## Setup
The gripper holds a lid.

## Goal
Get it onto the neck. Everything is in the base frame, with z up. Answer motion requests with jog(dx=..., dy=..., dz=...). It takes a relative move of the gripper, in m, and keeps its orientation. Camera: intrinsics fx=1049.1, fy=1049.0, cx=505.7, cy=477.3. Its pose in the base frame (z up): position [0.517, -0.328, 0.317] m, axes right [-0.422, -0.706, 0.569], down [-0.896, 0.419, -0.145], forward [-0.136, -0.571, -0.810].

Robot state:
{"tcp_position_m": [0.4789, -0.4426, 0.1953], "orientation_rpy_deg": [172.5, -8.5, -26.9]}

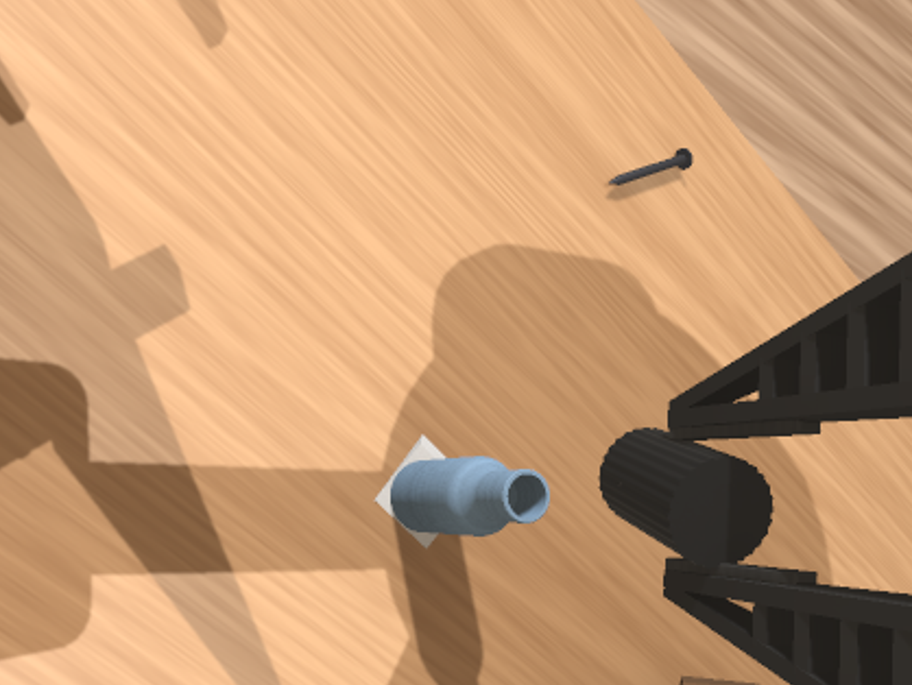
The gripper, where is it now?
[0.4789, -0.4426, 0.1953]

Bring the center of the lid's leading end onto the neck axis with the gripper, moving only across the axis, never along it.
jog(dx=-0.0039, dy=0.0002, dz=-0.0003)

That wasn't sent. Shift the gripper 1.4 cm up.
jog(dx=0.0000, dy=0.0000, dz=0.0140)
